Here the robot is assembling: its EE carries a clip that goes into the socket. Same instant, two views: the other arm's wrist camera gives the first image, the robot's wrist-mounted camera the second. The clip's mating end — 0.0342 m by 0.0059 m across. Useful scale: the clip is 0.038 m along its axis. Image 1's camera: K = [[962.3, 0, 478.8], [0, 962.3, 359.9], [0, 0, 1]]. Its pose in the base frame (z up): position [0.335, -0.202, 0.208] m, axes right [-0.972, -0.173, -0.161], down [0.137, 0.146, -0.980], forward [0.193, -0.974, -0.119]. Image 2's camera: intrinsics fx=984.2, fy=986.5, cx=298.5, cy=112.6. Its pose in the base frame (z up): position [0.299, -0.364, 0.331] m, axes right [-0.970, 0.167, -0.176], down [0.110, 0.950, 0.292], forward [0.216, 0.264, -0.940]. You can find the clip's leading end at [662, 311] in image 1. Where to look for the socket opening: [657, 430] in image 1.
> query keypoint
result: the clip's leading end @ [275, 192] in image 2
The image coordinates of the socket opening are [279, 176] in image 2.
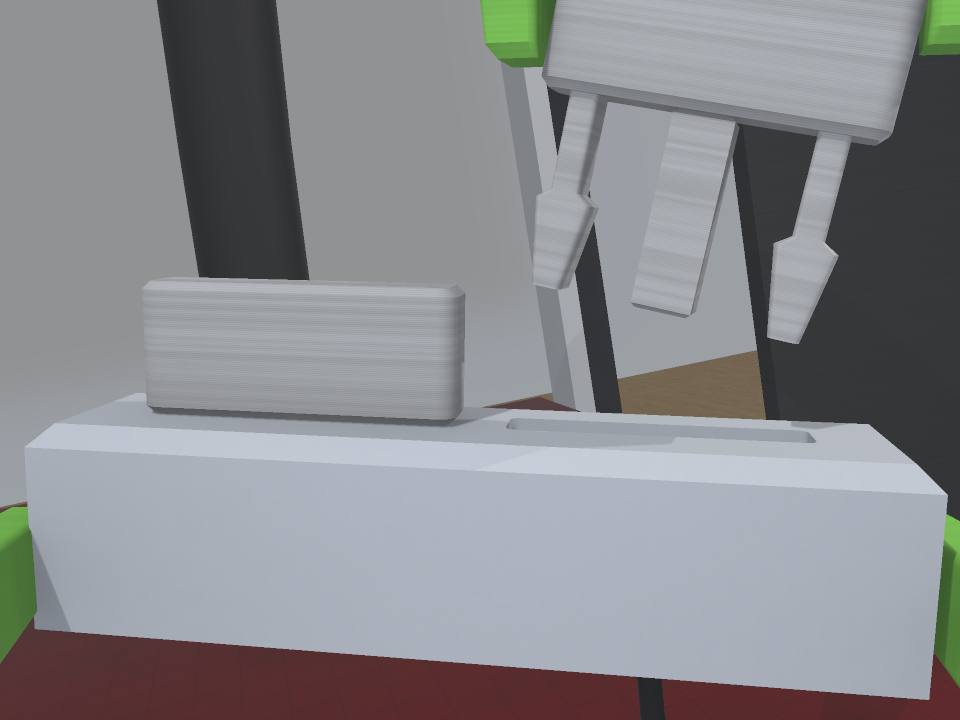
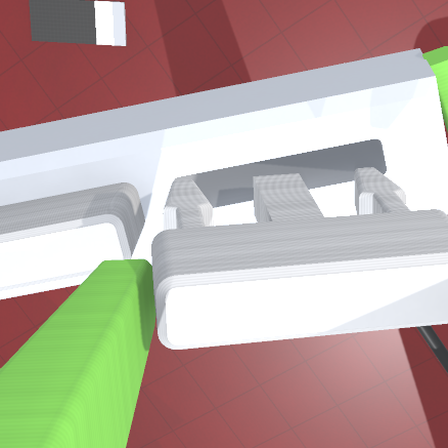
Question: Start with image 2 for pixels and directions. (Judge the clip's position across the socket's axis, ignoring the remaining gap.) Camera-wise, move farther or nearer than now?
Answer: Farther
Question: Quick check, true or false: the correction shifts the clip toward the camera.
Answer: False
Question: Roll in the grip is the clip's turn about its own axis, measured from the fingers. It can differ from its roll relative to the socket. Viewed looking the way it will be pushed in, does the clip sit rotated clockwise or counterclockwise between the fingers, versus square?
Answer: clockwise
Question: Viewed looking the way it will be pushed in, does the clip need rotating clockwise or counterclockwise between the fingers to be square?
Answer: counterclockwise
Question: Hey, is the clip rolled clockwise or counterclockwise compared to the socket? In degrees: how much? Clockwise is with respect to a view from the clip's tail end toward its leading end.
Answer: Clockwise, 11°
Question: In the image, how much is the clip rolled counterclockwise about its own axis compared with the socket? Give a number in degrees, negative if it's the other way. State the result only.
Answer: -11
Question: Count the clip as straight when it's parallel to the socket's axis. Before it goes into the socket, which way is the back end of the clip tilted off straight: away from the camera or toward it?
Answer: The back end is tilted 2° toward the camera.
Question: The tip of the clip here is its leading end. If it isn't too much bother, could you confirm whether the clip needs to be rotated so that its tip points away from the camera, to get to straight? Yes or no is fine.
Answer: No
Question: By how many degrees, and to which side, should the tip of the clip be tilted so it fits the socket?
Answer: 10° to the right
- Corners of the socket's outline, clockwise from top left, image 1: [511, 417], [807, 430], [818, 443], [505, 429]
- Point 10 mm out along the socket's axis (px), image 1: [660, 344]
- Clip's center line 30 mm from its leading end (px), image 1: [723, 45]
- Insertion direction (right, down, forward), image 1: [-0.01, 0.99, 0.15]
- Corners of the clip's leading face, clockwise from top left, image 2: [171, 180], [376, 167], [376, 204], [172, 219]
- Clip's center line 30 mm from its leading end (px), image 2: [314, 273]
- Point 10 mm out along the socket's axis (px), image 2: [278, 197]
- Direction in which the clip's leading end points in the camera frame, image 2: [-0.18, -0.24, 0.95]
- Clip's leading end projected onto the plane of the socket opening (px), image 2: [277, 163]
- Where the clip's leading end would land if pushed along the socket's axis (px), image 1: [657, 426]
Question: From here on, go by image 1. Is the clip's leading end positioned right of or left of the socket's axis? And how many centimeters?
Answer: 0.0 cm
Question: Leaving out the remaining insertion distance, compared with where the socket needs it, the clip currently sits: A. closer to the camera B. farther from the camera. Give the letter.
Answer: B
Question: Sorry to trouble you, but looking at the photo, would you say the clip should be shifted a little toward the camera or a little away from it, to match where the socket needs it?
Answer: toward
